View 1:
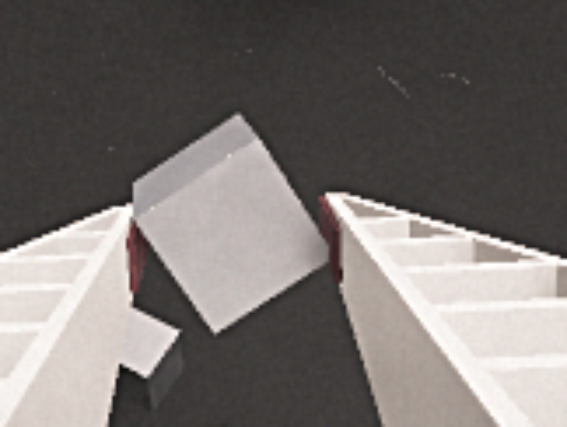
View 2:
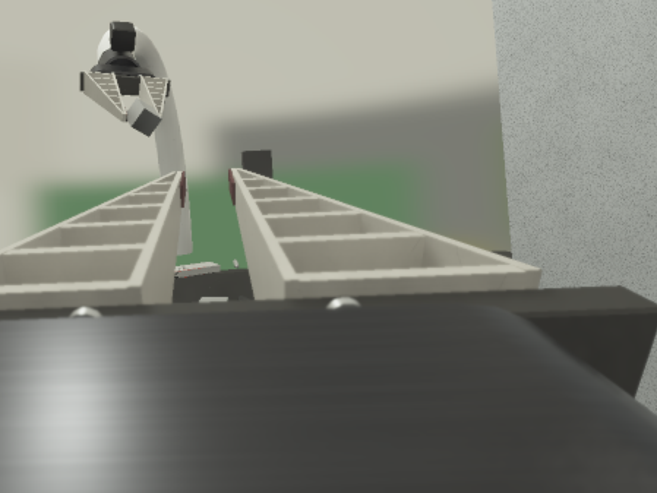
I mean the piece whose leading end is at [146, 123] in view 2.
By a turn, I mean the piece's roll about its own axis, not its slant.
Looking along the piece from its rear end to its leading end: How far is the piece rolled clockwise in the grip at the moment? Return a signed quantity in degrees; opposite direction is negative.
-30.0
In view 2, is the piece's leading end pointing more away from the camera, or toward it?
Toward
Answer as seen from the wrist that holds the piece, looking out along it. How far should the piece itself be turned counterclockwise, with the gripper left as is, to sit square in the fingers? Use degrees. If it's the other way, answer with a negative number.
-30.0
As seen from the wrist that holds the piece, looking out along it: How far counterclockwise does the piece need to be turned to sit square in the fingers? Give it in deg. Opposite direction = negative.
-30.0
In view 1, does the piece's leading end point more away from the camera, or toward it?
Away
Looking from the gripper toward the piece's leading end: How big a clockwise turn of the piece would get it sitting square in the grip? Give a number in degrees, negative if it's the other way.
+30.0
